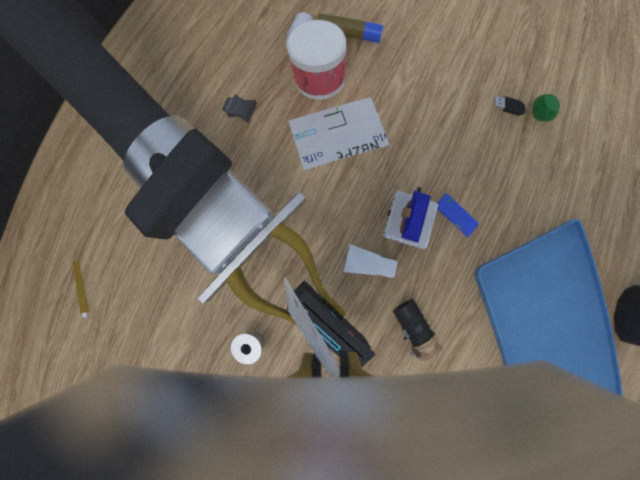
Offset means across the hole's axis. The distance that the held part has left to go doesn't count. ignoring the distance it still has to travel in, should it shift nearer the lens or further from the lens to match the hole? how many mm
further from the lens, 21 mm
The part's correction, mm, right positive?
11 mm
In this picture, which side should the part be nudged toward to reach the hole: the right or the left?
It should be nudged toward the right.
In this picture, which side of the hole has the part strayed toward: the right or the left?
It has strayed toward the left.
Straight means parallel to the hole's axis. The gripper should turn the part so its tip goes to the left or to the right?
So the tip goes to the right.
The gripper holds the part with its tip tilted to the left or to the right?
The tip is tilted to the left.
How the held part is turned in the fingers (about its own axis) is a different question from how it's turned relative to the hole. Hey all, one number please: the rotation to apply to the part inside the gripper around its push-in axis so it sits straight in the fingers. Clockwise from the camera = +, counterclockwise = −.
30°
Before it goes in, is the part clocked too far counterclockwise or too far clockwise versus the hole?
clockwise
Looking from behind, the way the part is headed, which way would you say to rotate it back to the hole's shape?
Counterclockwise.
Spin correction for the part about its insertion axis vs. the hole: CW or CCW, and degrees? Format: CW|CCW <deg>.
CCW 15
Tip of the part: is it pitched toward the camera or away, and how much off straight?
Away, 3°
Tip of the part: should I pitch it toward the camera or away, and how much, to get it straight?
Toward, 3°
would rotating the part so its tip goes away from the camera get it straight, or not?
no
